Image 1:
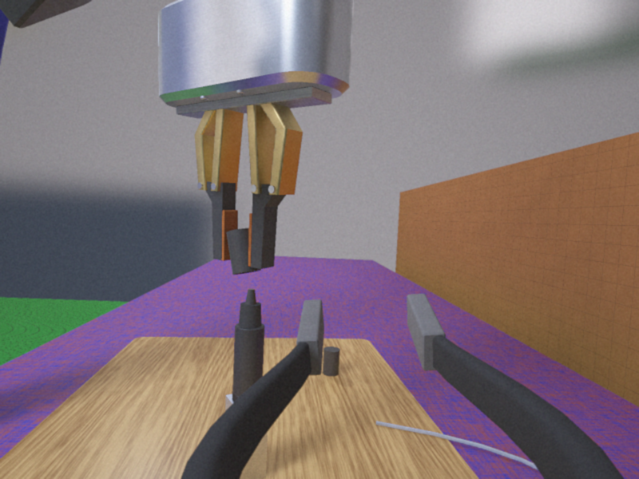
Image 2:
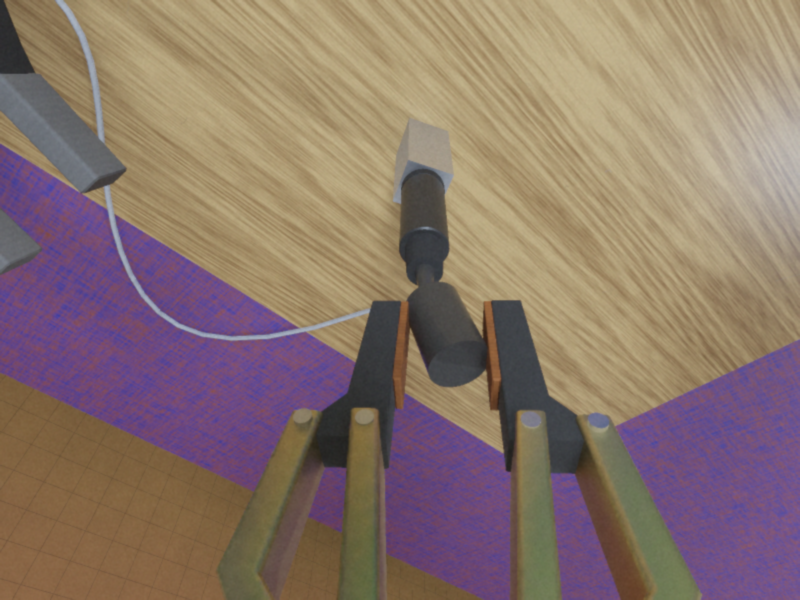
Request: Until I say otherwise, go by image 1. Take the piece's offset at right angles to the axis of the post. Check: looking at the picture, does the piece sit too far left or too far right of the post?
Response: Too far left
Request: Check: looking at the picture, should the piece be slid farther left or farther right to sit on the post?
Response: Farther right
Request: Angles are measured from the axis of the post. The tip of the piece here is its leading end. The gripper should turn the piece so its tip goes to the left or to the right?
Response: So the tip goes to the left.
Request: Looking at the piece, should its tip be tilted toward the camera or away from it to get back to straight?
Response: away
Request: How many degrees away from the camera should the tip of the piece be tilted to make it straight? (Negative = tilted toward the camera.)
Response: 11°
